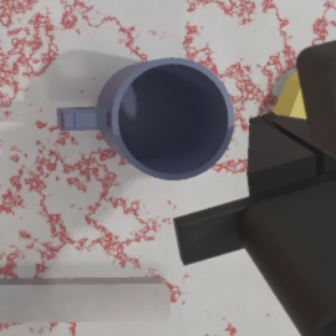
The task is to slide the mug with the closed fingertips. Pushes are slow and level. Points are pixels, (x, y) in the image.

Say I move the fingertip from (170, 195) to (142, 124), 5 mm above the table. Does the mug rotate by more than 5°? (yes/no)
no
